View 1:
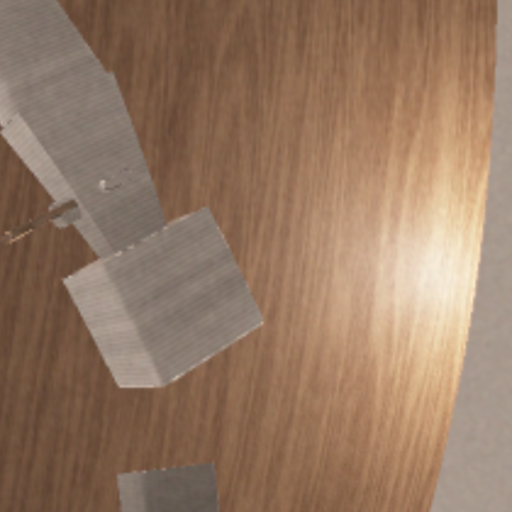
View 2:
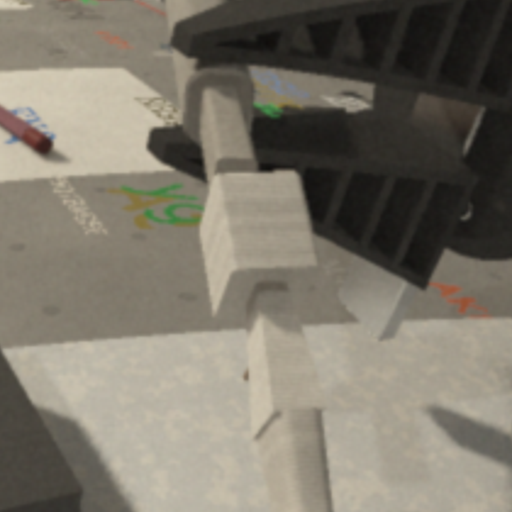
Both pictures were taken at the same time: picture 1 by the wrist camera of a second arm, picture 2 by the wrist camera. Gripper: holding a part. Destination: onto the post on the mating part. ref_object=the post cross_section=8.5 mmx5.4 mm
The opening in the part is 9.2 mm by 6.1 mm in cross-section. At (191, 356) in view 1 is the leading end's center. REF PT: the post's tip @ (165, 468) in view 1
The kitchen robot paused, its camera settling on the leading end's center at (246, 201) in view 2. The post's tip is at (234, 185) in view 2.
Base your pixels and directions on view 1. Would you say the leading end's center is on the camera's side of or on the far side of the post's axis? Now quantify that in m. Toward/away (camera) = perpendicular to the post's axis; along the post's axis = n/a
Far side, 0.0020 m

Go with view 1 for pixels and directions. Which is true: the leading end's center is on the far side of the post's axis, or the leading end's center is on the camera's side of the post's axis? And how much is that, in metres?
Far side, 0.0020 m

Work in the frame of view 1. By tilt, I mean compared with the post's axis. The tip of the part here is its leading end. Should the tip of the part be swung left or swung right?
It should be swung left.

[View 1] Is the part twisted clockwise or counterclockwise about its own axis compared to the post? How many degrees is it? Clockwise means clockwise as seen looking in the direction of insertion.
0°

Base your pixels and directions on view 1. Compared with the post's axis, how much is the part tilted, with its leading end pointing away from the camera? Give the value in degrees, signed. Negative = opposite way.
+18

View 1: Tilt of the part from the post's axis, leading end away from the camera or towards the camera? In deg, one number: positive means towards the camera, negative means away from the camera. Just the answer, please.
-18

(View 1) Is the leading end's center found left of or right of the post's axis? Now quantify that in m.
Right, 0.0038 m

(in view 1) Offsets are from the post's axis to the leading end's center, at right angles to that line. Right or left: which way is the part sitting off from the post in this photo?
right
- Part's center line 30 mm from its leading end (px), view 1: (43, 80)
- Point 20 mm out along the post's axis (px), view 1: (137, 261)
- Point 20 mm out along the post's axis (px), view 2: (251, 280)
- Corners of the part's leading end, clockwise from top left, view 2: (213, 172), (300, 170), (275, 227), (198, 230)
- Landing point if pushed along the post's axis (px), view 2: (237, 157)
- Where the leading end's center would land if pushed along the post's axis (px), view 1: (205, 463)

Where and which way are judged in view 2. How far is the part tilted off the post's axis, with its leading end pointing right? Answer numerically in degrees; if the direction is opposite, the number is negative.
0
